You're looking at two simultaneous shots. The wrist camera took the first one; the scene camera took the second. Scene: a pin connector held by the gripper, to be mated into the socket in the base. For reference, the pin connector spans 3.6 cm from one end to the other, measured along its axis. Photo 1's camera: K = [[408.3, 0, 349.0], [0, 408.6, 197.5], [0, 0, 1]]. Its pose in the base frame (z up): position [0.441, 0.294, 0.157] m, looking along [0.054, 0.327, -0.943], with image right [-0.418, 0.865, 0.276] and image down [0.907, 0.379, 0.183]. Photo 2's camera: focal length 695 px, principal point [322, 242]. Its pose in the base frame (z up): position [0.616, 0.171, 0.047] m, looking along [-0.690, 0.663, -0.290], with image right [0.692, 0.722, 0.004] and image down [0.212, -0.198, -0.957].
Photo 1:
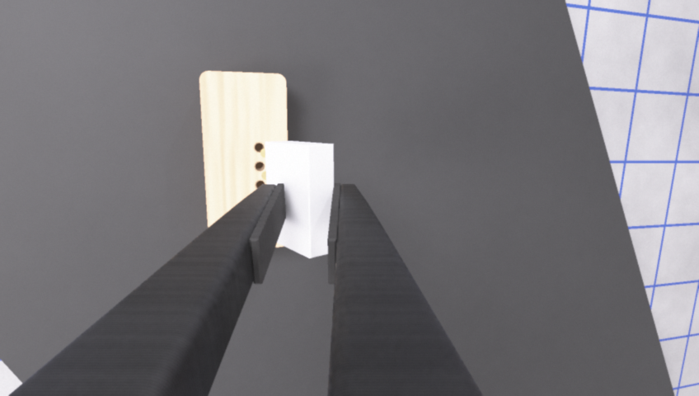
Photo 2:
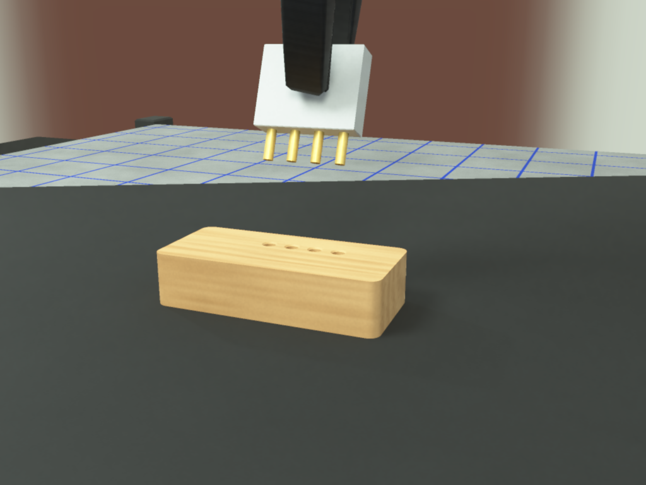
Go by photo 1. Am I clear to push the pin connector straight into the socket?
No. Tilt the pin connector's rear end 21.9° to the left, pivoting on its leading end. Then push it straight in.
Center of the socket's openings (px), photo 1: [260, 176]
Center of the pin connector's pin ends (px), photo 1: [265, 186]
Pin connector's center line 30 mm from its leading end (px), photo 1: [310, 198]
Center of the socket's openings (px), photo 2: [303, 248]
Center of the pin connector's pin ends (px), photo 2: [303, 162]
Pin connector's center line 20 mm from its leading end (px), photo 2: [311, 99]
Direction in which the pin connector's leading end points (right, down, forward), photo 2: [-0.13, 0.99, -0.07]
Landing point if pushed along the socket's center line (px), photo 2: [303, 248]
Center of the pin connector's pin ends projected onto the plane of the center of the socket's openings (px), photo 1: [260, 176]
